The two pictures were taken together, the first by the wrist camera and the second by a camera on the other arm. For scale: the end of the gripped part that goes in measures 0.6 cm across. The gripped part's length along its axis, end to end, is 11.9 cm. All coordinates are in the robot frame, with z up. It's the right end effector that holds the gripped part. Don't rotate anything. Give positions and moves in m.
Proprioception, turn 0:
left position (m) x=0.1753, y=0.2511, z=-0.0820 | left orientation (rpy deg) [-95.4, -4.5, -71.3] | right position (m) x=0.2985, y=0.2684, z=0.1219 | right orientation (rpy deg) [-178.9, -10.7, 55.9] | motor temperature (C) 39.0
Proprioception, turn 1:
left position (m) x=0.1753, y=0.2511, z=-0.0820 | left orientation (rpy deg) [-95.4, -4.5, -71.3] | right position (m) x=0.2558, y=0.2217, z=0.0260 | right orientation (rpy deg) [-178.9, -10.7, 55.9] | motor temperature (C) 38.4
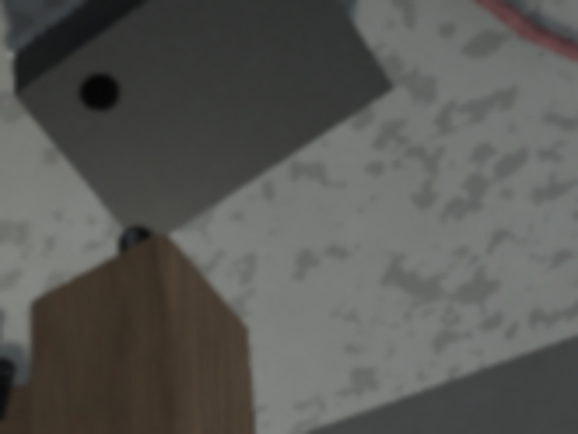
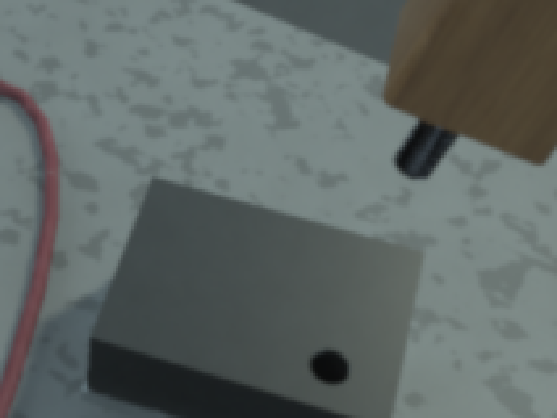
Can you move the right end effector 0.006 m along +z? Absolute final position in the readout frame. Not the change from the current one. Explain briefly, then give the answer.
Now at x=0.2558, y=0.2217, z=0.0260
Move by x=0.0000, y=0.0000, z=0.0060
x: 0.2558 + 0.0000 = 0.2558
y: 0.2217 + 0.0000 = 0.2217
z: 0.0260 + 0.0060 = 0.0320
Final answer: x=0.2558, y=0.2217, z=0.0320

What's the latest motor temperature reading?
38.4 C
